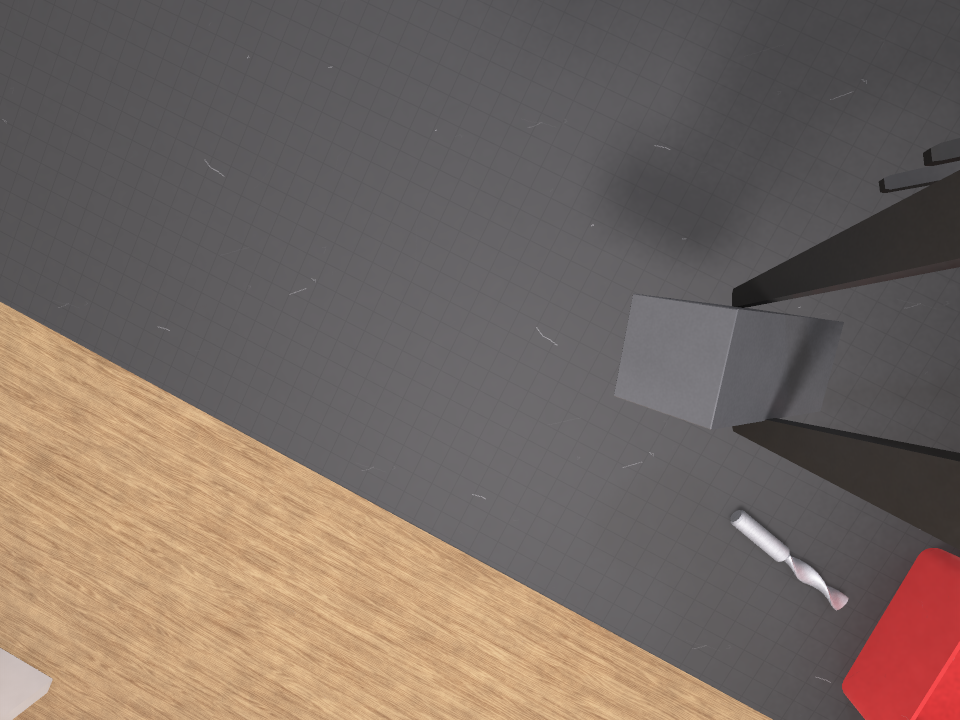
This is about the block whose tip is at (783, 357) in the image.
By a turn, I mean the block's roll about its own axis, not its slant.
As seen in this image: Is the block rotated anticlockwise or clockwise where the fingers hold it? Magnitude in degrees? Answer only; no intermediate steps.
clockwise, 13 degrees
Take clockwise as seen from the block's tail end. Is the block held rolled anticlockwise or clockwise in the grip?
clockwise
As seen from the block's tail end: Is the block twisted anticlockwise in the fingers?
no
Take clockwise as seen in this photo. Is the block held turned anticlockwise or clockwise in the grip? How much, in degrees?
clockwise, 13 degrees
